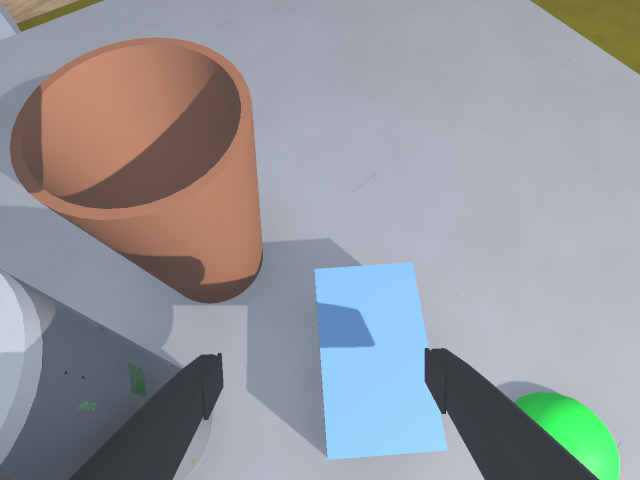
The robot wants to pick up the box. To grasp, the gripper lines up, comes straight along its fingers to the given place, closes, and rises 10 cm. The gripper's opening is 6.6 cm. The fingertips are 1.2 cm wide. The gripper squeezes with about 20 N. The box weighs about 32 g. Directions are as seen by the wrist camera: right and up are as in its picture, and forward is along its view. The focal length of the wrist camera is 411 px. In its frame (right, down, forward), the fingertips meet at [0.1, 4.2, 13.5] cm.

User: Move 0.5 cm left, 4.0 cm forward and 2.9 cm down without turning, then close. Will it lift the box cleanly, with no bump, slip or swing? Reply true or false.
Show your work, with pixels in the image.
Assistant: Open fingertips: [234, 407] and [389, 403]
Their height above the table: 1.7 cm
Way in: a finger hits the box at [404, 452].
Answer: false
